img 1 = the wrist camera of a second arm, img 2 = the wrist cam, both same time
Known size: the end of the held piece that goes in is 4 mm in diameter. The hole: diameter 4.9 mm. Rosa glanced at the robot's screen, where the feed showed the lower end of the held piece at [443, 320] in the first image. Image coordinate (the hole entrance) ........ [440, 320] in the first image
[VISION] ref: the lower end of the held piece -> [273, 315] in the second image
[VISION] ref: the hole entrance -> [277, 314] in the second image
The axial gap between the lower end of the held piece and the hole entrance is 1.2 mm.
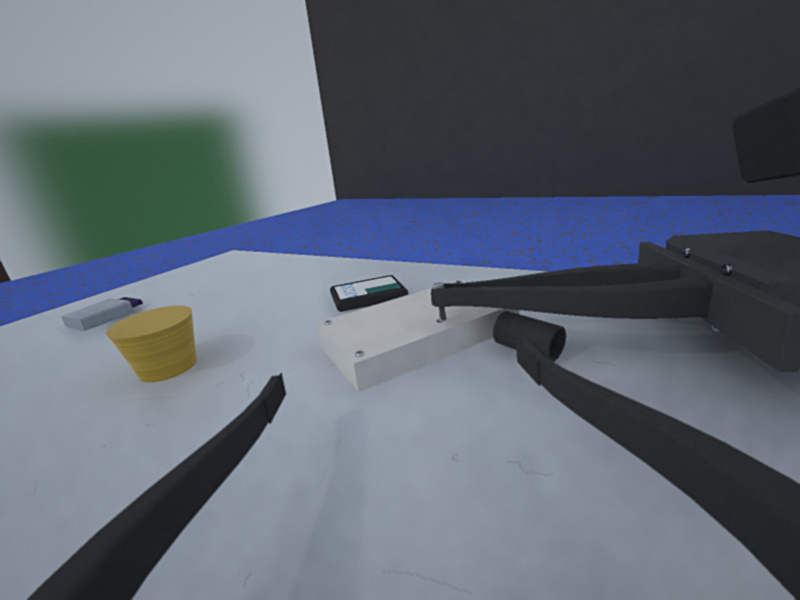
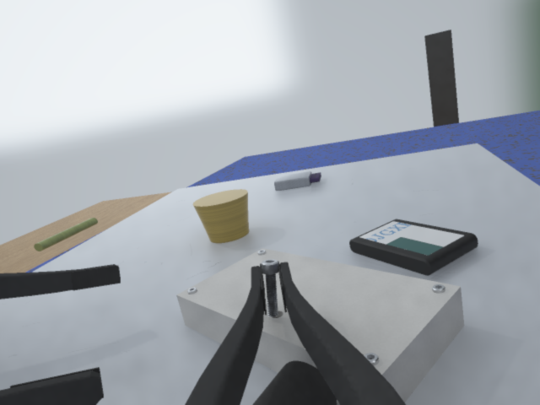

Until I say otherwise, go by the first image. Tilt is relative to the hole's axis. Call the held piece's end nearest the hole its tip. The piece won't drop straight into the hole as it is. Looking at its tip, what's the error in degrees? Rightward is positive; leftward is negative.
+5°
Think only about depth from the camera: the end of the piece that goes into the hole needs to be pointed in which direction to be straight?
Away from the camera
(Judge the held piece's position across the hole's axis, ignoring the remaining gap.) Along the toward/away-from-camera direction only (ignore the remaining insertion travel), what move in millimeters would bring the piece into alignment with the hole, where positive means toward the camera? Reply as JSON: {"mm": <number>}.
{"mm": -1.6}
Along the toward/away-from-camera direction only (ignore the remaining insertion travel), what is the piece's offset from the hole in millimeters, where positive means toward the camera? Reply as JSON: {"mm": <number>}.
{"mm": 1.6}
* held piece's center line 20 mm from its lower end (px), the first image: [438, 284]
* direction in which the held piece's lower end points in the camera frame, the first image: [0.16, 0.96, 0.22]
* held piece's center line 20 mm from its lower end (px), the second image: [269, 263]
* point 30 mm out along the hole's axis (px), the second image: [260, 240]
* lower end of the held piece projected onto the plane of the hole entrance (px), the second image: [273, 317]
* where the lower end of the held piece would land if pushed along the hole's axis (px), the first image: [443, 322]
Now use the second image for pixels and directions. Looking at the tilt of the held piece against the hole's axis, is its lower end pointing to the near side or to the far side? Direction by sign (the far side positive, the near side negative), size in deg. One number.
-5
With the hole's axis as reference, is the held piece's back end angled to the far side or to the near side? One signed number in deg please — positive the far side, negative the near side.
5
